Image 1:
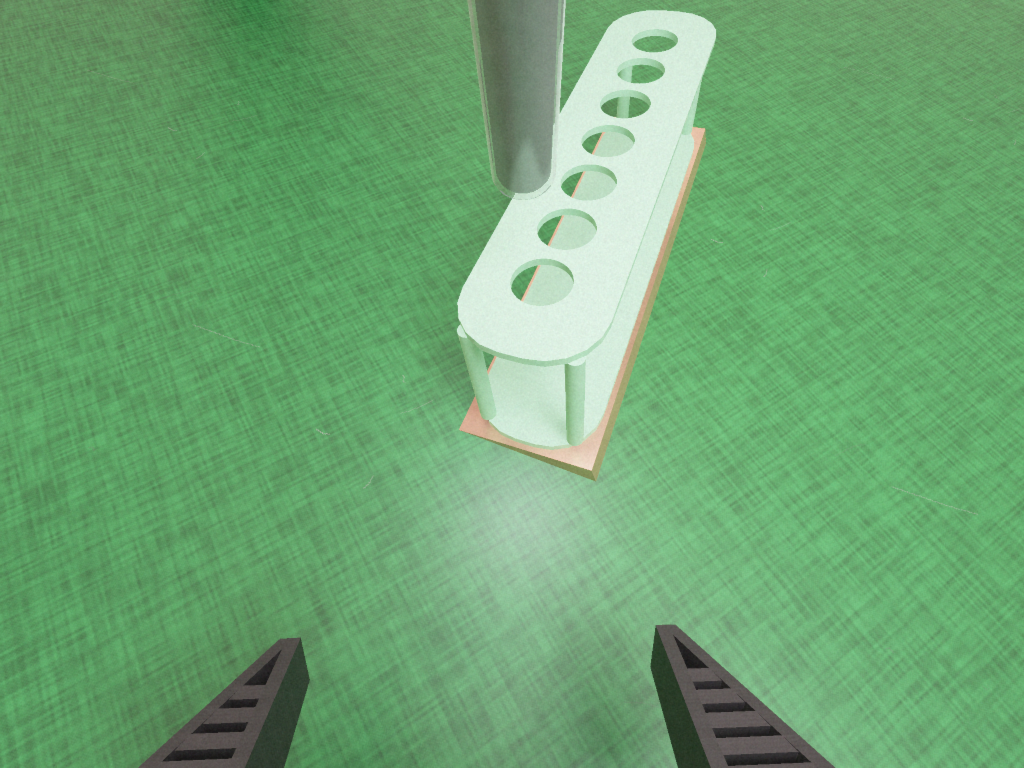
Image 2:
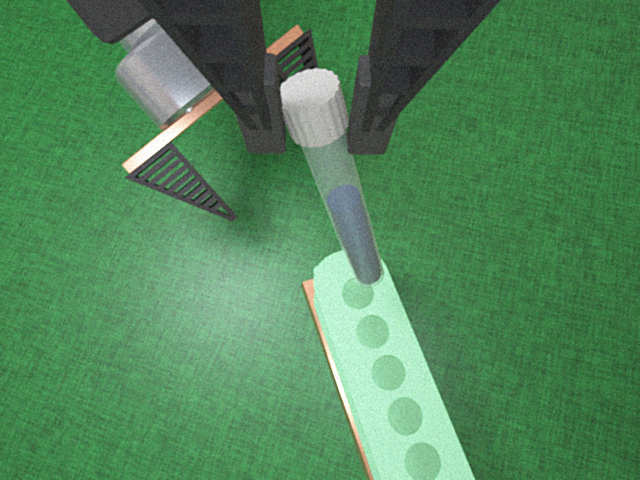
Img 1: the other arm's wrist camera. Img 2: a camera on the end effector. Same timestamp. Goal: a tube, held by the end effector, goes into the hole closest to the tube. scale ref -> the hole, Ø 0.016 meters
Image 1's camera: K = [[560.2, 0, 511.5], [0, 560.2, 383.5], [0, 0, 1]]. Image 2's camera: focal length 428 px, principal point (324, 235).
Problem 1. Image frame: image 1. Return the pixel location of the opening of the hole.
(541, 281)
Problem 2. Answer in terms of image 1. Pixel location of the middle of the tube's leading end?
(523, 173)
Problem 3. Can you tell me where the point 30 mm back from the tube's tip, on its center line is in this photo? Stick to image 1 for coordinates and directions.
(519, 59)
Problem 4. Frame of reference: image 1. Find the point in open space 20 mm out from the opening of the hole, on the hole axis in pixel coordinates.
(537, 218)
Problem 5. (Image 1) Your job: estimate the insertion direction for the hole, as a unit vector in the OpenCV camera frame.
[0.09, 0.54, 0.83]
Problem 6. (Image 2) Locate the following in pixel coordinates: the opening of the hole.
(357, 293)
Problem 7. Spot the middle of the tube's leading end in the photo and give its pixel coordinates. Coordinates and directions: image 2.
(369, 274)
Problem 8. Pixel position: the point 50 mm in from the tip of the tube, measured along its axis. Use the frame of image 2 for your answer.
(345, 204)
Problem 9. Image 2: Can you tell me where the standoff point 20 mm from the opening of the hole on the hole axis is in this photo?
(362, 283)
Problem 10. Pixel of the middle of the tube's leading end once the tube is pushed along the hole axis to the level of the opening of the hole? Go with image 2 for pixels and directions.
(361, 291)
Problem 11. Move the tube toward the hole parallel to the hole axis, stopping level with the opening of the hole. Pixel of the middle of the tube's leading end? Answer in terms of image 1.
(533, 281)
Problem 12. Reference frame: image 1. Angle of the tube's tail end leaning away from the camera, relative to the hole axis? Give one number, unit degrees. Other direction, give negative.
-21
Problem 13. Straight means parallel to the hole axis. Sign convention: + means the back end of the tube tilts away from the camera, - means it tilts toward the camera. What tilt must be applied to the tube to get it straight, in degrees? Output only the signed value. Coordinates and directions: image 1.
+21
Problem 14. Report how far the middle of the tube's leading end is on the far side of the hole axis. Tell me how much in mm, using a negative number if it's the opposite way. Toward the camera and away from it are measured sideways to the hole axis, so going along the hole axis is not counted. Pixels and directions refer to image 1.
0
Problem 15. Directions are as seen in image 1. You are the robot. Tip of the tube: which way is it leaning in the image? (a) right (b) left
b
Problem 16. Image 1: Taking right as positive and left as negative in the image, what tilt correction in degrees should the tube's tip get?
2°
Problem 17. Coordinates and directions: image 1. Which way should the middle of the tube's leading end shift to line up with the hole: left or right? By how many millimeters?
Right, 2 mm
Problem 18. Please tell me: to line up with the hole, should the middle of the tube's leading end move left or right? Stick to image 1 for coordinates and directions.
Right
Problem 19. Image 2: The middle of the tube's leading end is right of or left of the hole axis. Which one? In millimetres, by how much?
Right, 2 mm
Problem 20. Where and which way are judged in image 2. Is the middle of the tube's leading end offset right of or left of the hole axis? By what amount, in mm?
Right, 2 mm
